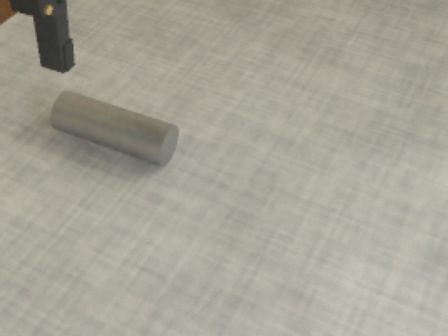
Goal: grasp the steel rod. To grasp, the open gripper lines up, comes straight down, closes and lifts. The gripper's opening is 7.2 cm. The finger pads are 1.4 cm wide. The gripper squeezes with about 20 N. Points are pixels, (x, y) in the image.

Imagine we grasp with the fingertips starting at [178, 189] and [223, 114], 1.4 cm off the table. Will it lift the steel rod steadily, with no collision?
No
